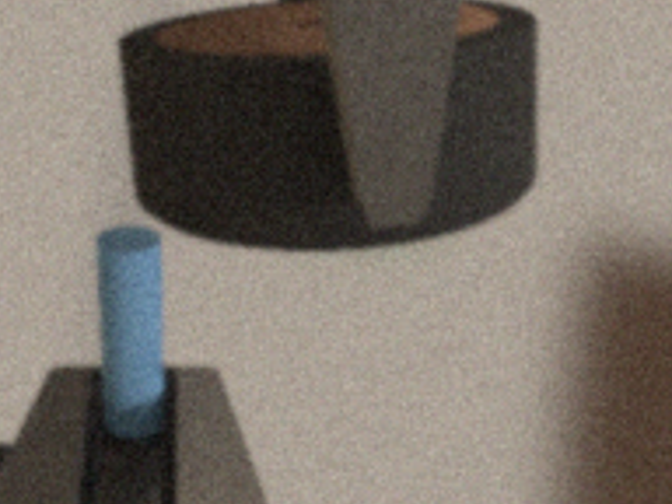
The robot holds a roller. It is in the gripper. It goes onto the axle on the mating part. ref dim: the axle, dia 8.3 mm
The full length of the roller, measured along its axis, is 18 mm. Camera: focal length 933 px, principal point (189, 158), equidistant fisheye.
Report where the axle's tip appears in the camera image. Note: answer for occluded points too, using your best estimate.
(128, 238)
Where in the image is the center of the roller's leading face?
(335, 177)
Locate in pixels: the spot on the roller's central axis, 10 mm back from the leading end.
(330, 90)
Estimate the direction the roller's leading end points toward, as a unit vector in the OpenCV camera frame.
[0.09, 0.96, 0.28]
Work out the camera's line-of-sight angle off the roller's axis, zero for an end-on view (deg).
72°
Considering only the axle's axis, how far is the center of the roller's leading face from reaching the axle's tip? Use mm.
12.2 mm
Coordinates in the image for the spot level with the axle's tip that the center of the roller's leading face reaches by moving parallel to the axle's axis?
(329, 274)
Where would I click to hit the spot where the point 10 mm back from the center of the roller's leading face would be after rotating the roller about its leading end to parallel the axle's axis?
(339, 91)
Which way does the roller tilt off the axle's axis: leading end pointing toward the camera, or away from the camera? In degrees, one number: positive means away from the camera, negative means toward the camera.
-3
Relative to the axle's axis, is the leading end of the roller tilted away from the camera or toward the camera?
Toward
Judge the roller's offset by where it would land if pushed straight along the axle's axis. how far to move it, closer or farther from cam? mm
farther, 9.1 mm
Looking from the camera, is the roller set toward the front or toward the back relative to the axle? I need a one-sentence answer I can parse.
It is set toward the front.
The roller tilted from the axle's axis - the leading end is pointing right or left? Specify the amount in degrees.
Right, 5°
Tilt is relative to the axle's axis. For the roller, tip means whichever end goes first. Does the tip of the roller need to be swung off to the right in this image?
No.
